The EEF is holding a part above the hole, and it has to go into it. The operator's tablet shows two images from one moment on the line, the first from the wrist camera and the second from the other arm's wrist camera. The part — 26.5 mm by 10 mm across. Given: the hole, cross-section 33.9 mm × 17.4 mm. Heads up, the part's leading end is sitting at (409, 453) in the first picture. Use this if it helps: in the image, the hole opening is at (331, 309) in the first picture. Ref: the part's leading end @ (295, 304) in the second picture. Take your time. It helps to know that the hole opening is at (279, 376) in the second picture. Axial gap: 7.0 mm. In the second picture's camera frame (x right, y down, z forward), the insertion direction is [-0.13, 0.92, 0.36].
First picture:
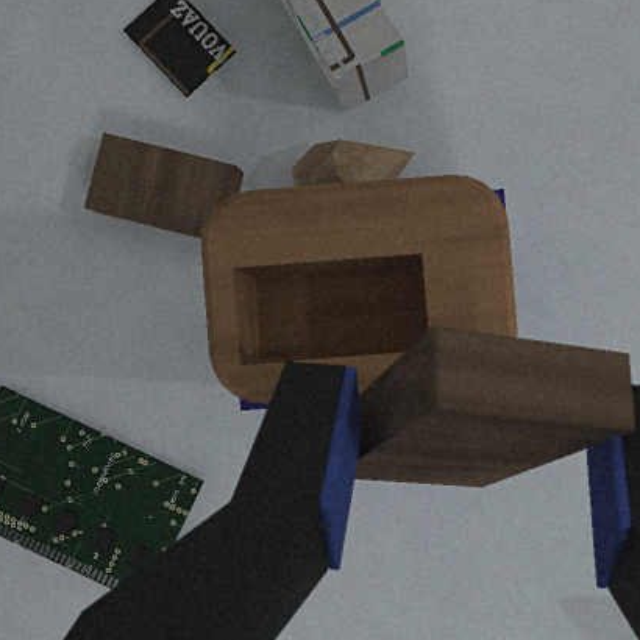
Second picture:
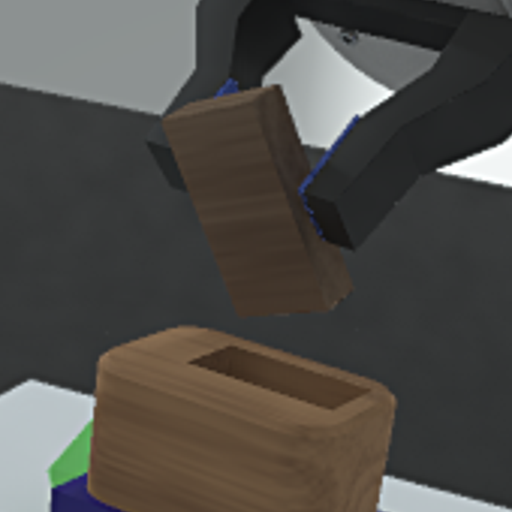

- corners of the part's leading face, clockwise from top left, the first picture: (337, 420), (478, 433), (479, 485), (334, 475)
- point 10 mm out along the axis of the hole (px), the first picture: (323, 305)
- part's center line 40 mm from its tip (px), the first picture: (513, 393)
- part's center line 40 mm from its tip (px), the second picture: (230, 133)
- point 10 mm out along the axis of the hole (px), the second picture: (286, 329)
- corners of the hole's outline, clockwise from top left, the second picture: (185, 362), (231, 345), (372, 390), (332, 410)
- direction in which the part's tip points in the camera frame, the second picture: [0.34, 0.86, 0.37]
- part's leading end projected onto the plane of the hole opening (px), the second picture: (291, 335)
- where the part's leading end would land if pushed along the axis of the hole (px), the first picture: (411, 448)

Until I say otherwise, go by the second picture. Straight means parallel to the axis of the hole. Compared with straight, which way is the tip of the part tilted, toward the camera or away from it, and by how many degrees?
Away from the camera, 4°

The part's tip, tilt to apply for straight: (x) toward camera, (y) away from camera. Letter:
x

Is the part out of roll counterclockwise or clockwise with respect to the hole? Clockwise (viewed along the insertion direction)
clockwise

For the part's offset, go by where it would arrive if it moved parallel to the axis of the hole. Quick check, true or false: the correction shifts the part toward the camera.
True

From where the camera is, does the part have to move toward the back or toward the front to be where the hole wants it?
front

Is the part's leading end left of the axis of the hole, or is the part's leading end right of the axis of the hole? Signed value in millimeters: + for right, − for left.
+1

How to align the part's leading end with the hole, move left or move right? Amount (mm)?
left, 1 mm
